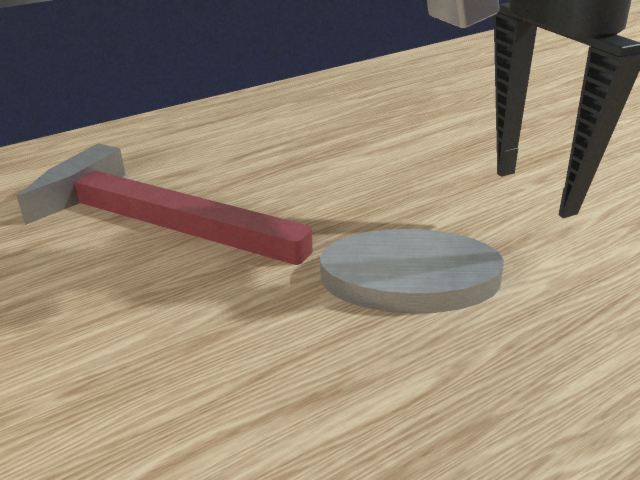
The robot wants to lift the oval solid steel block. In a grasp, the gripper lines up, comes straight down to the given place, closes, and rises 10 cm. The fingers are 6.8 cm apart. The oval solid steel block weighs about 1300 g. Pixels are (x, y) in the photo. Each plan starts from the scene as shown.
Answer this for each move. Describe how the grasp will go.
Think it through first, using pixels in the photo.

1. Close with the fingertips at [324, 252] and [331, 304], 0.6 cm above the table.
Way in: clear.
The fingers overlap it by 1.2 cm from their tips.
They meet a corner or a slope.
That's too steep for friction to hold.
Answer: It slips out as the fingers close.

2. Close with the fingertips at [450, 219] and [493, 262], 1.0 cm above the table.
Way in: a finger hits the oval solid steel block at [488, 256].
Answer: A finger hits the oval solid steel block on the way in.
